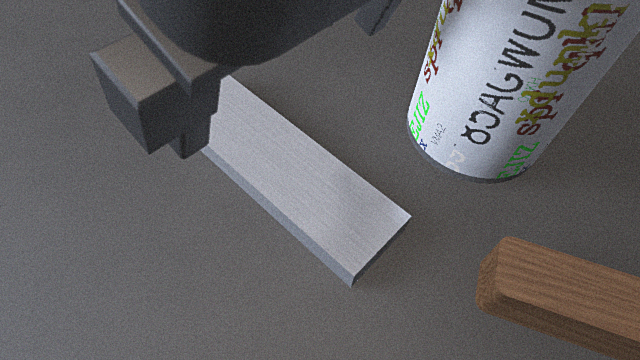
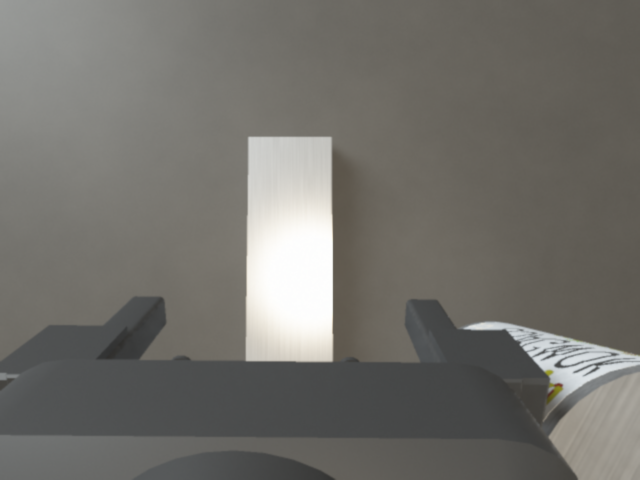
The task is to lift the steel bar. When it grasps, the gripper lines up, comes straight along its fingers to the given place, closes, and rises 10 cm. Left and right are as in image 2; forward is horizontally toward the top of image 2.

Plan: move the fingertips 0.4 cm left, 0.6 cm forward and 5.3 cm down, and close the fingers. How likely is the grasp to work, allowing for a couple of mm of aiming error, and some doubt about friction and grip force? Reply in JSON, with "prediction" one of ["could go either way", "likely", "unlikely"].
{"prediction": "could go either way"}

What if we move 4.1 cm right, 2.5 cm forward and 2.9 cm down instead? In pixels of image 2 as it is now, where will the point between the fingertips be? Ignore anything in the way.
[390, 243]

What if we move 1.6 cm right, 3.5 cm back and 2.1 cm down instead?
[330, 398]

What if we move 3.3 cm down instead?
[291, 304]

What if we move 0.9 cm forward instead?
[286, 283]

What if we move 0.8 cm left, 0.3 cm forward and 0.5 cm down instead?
[263, 299]

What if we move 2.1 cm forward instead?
[286, 247]

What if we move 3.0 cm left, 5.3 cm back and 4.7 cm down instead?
[223, 424]
